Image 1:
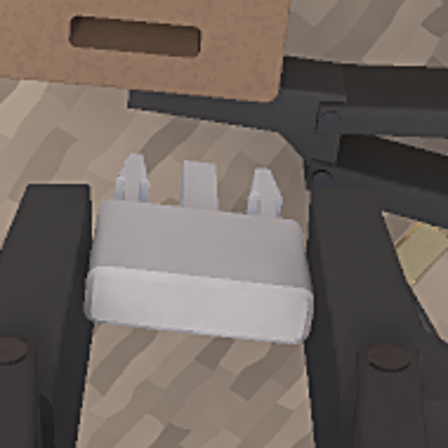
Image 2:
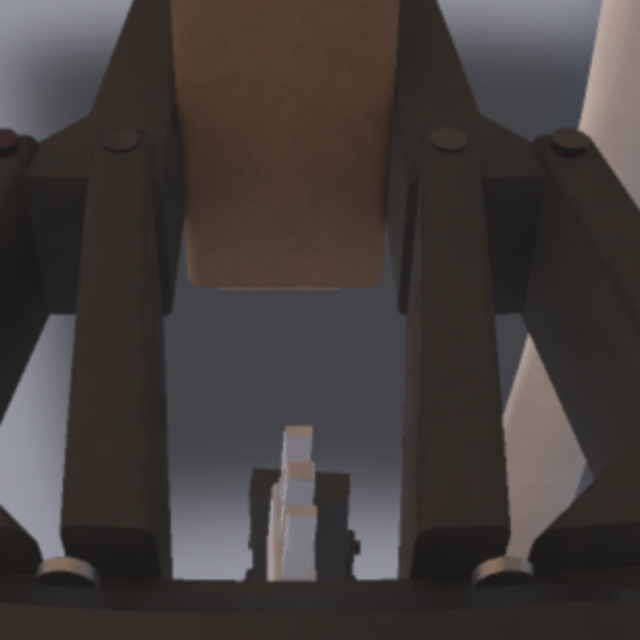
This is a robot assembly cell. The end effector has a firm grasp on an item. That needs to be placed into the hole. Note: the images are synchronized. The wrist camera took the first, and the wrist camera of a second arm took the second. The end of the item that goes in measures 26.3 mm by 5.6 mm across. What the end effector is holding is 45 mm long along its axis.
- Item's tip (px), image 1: [197, 176]
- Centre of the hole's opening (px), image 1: [134, 36]
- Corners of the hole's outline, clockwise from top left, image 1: [70, 14], [202, 27], [198, 58], [68, 46]
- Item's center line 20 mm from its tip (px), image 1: [198, 227]
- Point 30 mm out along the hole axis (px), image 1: [126, 89]
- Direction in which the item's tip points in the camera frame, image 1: [0.00, -0.46, 0.89]
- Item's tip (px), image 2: [300, 469]
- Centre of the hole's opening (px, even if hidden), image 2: [299, 169]
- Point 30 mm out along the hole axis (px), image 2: [298, 299]
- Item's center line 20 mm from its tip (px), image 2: [294, 528]
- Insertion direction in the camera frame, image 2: [0.00, -0.87, -0.50]
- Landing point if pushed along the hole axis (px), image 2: [304, 218]
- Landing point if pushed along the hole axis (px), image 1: [200, 46]
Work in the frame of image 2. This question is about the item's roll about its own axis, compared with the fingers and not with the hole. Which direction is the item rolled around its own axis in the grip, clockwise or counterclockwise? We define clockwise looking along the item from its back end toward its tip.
Clockwise
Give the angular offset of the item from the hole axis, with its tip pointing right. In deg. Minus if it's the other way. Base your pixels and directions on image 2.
3
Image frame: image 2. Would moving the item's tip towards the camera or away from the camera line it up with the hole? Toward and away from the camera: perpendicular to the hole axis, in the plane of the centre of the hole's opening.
Away
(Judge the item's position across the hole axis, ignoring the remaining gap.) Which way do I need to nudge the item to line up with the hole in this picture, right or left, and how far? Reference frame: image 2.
Left, 1 mm
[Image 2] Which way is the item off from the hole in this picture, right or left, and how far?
Right, 1 mm
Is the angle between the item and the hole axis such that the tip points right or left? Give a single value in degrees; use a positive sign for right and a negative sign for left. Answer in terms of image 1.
0
